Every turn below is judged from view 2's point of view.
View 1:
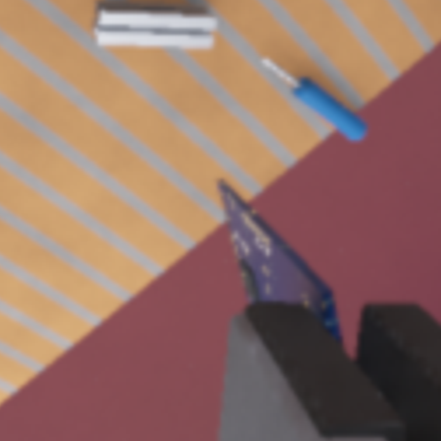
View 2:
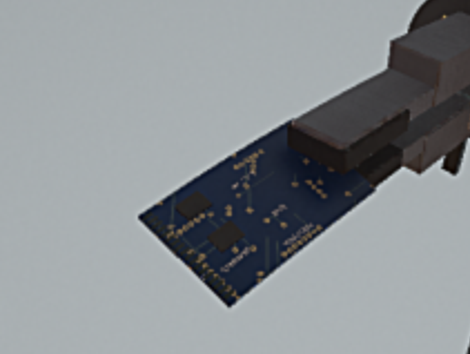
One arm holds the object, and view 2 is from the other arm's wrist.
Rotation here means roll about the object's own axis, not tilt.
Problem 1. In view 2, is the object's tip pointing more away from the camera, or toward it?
toward
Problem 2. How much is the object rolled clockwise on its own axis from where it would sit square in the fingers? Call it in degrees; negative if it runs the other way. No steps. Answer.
18
